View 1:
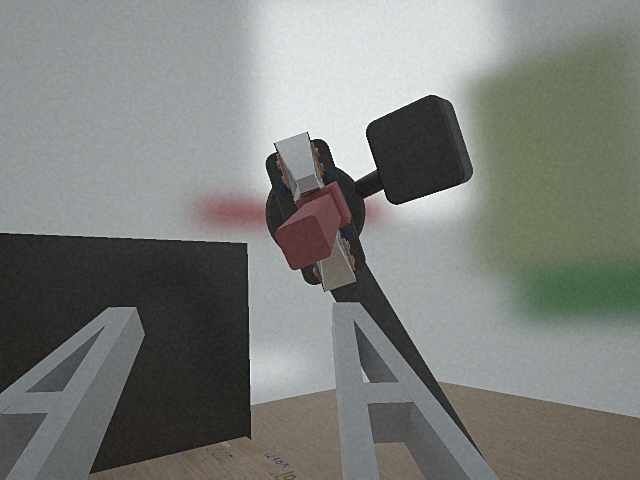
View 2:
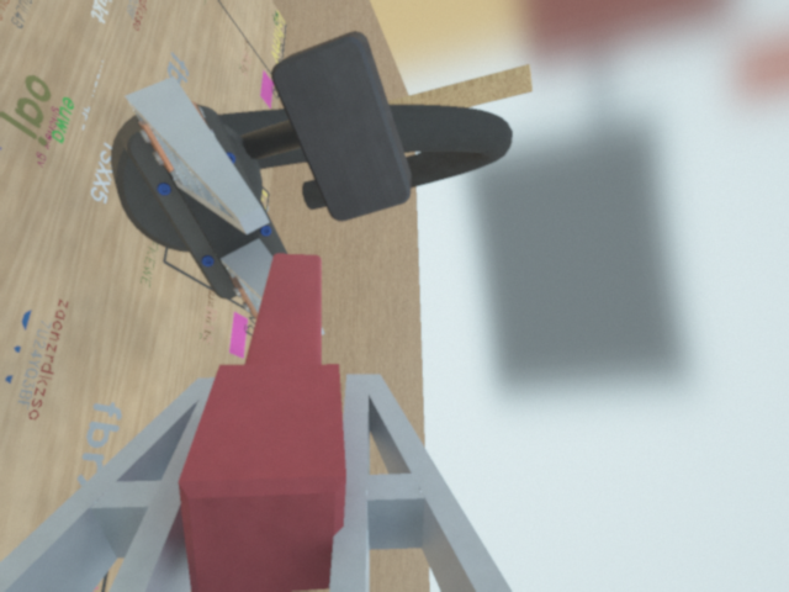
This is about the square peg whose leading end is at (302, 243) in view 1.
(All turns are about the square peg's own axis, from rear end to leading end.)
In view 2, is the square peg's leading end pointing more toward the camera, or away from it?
away

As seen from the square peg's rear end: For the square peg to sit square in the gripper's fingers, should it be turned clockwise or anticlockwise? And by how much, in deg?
5 degrees anticlockwise
